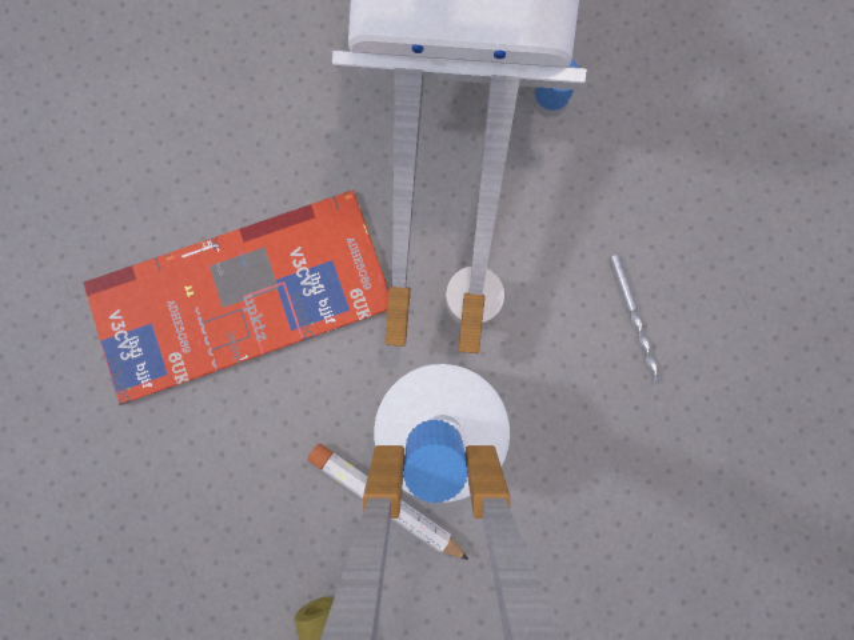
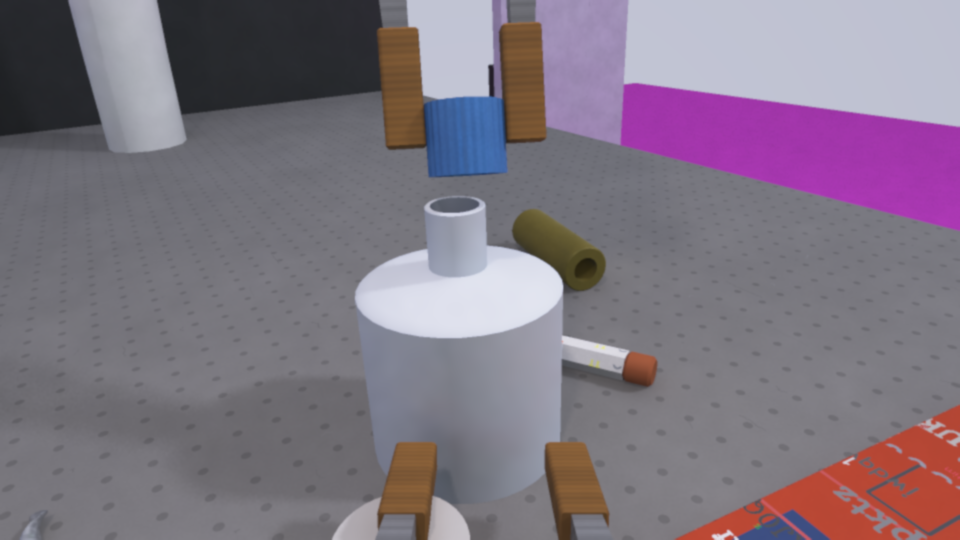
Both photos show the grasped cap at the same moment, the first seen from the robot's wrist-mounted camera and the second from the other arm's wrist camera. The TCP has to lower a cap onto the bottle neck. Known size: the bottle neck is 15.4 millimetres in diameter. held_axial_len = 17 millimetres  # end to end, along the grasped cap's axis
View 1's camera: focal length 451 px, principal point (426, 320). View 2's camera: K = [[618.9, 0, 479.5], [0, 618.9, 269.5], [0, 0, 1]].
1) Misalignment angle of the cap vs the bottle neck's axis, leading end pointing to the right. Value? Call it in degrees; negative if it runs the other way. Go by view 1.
0

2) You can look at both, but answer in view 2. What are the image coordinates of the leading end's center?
(468, 174)

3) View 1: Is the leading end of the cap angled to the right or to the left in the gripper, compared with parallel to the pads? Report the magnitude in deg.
0°

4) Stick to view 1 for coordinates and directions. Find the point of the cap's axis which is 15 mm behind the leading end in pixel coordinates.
(435, 469)

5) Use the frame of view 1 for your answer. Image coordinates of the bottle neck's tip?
(444, 442)

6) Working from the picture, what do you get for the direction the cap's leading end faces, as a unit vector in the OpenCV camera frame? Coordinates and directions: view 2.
[0.06, 0.99, 0.13]

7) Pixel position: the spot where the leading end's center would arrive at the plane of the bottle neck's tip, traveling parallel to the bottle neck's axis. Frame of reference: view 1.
(434, 442)

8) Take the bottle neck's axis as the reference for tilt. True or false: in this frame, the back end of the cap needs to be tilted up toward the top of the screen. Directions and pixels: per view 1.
True

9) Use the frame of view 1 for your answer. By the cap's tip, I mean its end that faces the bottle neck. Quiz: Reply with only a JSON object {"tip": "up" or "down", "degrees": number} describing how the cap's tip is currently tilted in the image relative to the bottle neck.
{"tip": "up", "degrees": 17}

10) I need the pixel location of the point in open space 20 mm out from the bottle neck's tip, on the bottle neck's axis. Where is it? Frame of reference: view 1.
(447, 453)

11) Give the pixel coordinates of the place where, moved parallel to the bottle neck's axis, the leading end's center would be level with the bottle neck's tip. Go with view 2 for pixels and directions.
(469, 204)

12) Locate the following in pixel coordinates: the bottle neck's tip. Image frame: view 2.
(454, 204)

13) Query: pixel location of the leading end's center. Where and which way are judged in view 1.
(434, 446)

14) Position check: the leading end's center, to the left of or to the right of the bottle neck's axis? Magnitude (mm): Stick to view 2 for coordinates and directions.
right, 3.7 mm

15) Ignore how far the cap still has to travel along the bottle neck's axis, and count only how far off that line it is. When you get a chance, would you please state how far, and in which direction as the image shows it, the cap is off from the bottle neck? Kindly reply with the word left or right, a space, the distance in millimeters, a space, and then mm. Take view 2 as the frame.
right 3.7 mm
